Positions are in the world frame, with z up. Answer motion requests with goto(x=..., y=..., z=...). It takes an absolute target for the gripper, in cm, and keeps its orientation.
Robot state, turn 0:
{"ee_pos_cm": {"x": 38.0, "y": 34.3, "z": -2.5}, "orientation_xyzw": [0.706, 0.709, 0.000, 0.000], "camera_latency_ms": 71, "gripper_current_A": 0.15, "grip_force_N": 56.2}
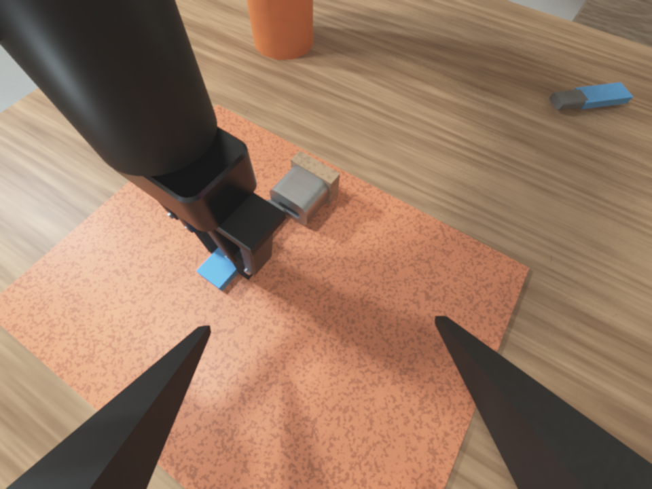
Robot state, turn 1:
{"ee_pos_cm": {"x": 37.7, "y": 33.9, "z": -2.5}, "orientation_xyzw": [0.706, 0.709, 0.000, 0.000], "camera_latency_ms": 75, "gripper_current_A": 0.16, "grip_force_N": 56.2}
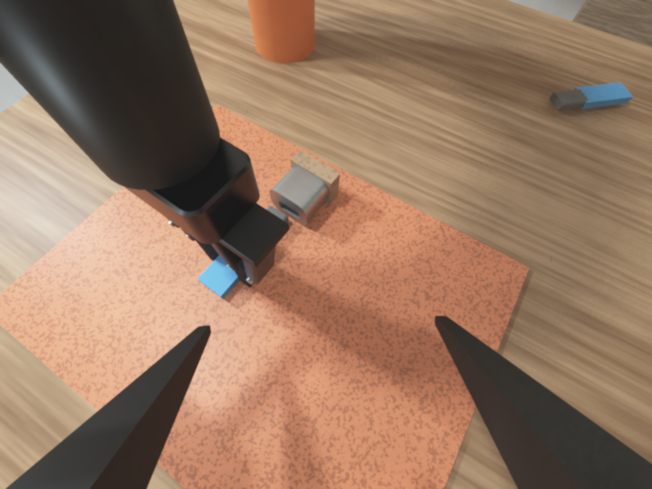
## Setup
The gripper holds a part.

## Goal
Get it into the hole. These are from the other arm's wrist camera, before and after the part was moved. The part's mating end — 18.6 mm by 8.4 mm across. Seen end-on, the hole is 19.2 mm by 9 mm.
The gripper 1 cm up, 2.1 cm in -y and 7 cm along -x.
goto(x=30.7, y=31.8, z=-1.5)
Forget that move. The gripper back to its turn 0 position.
goto(x=38.0, y=34.3, z=-2.5)
